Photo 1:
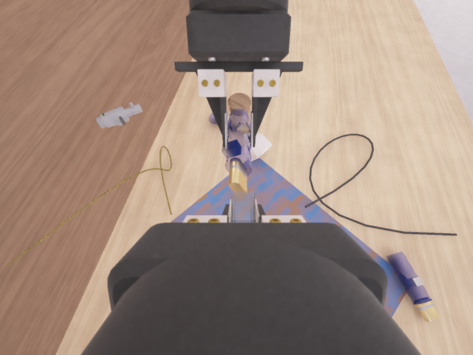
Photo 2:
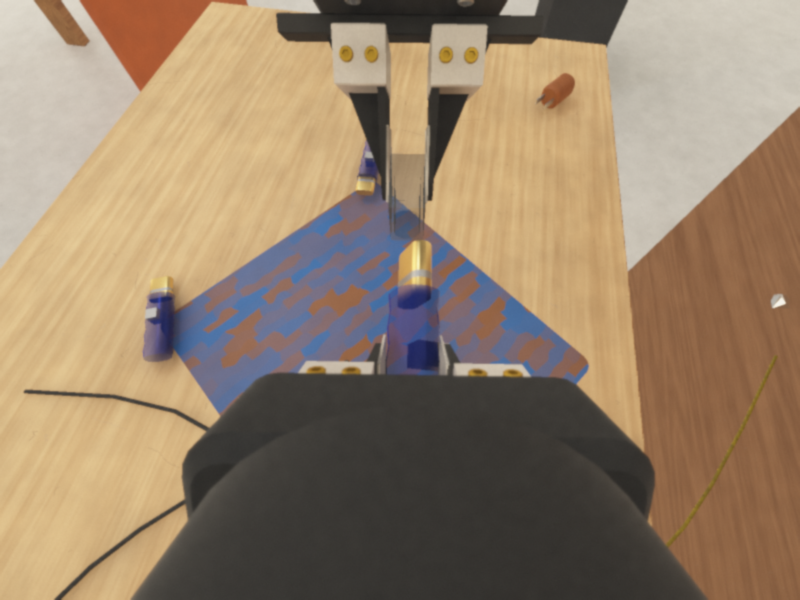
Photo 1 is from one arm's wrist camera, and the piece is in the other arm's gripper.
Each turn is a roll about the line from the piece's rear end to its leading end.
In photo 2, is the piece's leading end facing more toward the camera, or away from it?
Away
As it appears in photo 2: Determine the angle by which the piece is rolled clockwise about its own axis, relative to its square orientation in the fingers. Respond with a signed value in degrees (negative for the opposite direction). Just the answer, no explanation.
24.6
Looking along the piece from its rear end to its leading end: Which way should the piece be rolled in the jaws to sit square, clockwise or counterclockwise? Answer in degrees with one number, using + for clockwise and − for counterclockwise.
-24.6
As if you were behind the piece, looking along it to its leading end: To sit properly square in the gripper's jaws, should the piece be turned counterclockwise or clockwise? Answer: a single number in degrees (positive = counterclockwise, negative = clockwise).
24.6
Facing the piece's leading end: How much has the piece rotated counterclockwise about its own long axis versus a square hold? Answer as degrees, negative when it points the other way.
24.6
